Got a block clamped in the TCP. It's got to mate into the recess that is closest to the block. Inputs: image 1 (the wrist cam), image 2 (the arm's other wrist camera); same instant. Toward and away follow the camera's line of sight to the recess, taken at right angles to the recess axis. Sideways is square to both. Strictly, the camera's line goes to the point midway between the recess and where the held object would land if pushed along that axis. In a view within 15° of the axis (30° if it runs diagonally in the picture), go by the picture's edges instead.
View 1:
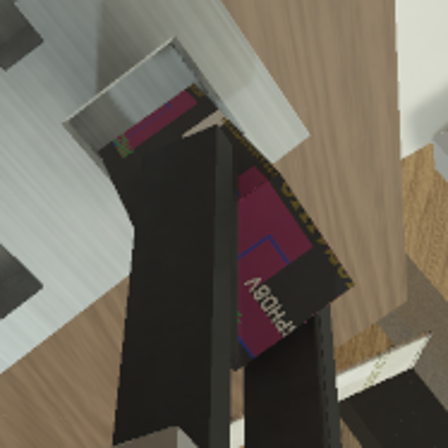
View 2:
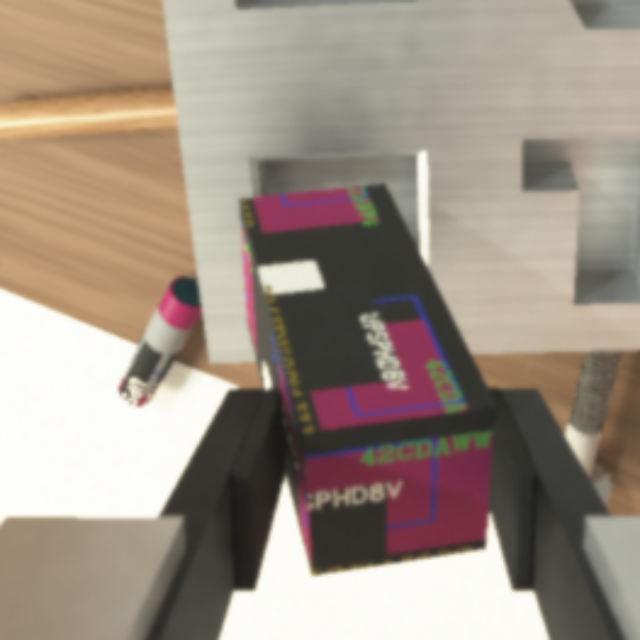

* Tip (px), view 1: (178, 161)
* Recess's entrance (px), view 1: (156, 128)
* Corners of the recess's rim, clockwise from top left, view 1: (68, 123), (173, 43), (238, 132), (140, 207)
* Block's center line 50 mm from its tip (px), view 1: (241, 254)
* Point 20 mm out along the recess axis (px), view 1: (189, 172)
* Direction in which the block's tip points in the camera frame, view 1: [-0.26, -0.32, 0.91]
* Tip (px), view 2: (314, 255)
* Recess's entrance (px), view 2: (341, 231)
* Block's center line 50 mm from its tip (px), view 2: (385, 451)
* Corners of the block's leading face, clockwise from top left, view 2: (238, 198), (385, 183), (385, 308), (247, 325)
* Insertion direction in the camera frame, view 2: [0.00, -0.61, 0.79]
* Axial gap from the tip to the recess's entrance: 8.5 mm
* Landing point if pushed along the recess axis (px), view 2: (316, 229)
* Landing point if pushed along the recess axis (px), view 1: (164, 143)
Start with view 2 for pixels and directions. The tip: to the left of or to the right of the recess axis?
Left
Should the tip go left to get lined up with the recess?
No
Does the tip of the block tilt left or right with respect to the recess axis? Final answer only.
Left
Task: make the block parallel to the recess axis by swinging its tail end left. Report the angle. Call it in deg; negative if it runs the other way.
+12
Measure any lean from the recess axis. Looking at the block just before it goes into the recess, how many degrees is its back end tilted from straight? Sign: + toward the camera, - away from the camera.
+2°
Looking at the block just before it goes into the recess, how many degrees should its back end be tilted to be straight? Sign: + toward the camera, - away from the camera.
-2°
